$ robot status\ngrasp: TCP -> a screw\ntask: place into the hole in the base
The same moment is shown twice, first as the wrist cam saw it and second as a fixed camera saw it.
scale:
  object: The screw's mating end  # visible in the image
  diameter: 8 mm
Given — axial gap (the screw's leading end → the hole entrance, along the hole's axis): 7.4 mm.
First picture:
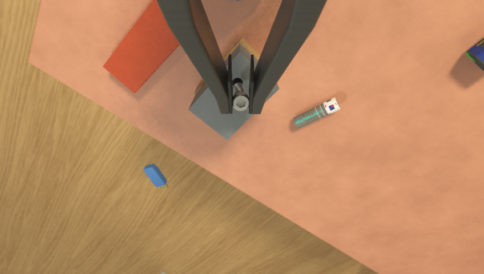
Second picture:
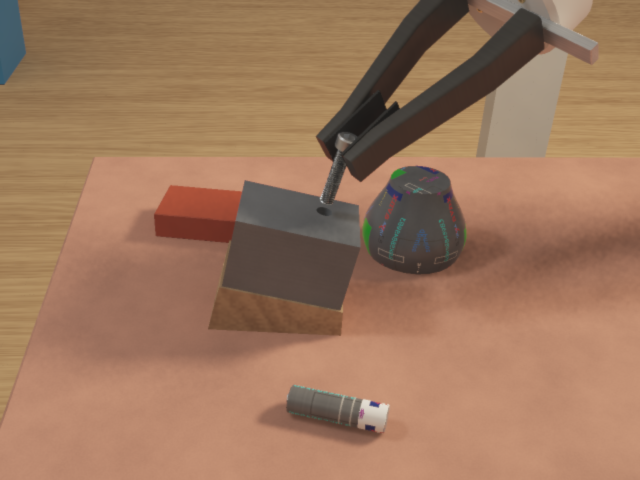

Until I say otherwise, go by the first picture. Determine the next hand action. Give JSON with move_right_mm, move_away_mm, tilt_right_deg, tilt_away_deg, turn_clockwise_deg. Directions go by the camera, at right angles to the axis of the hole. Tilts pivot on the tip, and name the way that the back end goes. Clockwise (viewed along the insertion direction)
{"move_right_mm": -0.8, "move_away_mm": -1.4, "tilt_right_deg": -3, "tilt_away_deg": 2, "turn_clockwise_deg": 0}

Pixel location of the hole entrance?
(237,83)

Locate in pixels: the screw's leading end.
(238,87)

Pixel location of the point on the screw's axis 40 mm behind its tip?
(240,102)

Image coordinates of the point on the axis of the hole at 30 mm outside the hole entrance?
(237,94)

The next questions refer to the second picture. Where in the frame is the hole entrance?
(324,211)

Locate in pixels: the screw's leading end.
(326,201)

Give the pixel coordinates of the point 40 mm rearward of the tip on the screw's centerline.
(348,139)

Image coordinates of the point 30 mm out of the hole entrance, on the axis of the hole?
(337,165)

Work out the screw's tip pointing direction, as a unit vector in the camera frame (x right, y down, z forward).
[-0.29, 0.79, 0.53]

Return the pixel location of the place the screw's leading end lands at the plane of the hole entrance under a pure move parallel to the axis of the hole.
(323,212)

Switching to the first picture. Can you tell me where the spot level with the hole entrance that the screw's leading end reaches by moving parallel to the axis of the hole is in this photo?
(238,84)

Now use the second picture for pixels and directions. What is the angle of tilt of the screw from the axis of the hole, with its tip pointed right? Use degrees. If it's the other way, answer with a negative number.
-4

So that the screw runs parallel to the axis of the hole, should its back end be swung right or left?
Left

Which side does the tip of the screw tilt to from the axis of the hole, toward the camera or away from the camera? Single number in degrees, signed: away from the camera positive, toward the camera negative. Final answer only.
1
